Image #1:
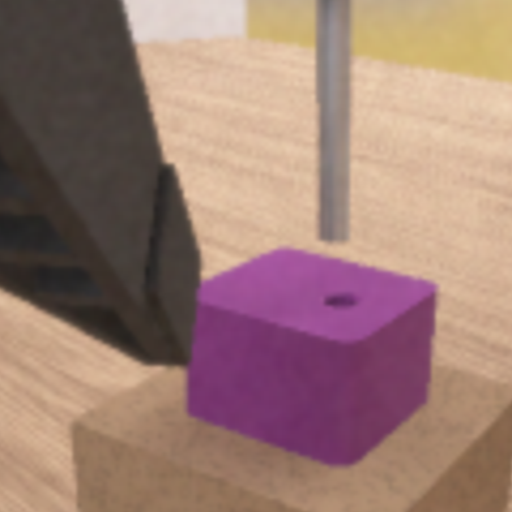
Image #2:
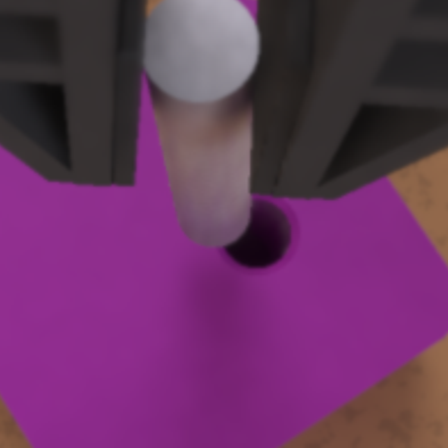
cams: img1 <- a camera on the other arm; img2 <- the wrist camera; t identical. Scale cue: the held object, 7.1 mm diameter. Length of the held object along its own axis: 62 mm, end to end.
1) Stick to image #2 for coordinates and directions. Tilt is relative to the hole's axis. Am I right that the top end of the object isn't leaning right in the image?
Yes
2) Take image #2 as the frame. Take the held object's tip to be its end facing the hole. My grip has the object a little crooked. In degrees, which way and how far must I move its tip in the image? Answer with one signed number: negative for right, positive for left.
4°
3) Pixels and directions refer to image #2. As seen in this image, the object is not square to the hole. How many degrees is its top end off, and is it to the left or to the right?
4 degrees, to the left
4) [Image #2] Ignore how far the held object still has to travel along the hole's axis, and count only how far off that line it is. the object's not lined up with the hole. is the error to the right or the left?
to the left
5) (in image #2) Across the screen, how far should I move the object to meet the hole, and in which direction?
5.2 mm to the right
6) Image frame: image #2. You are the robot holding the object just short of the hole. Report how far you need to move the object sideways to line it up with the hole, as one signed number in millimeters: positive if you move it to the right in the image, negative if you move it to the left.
+5.2 mm
